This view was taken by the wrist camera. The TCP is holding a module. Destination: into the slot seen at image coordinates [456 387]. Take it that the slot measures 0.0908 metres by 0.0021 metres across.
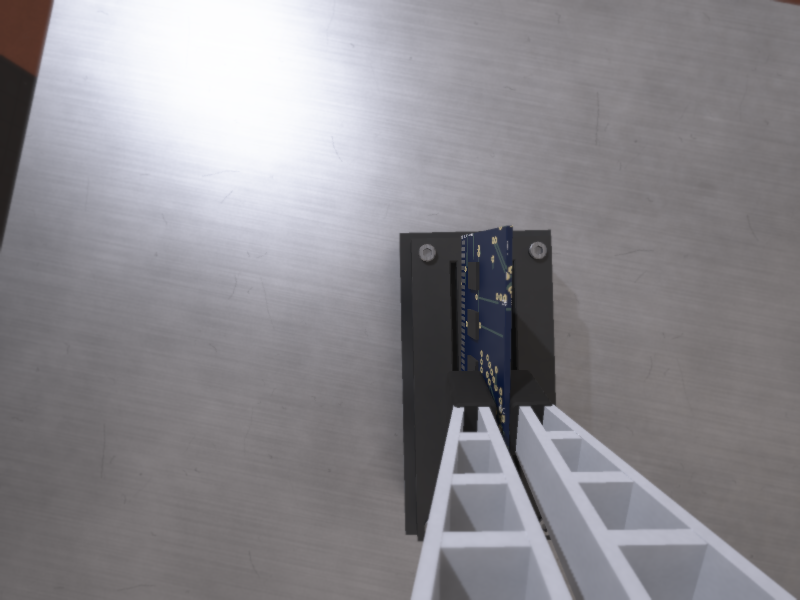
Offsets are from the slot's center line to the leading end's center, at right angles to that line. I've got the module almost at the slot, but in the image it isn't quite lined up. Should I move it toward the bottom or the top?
bottom
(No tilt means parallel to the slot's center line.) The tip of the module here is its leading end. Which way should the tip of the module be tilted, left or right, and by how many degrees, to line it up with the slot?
Right, 8 degrees
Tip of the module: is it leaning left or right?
Left.
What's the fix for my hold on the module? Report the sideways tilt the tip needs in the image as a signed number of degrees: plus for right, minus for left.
8°
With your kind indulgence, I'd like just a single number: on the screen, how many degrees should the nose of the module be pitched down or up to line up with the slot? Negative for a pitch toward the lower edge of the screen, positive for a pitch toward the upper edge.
-7°
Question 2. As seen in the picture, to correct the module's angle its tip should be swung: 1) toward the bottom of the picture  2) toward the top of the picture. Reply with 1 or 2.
1
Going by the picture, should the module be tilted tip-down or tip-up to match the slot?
tip-down
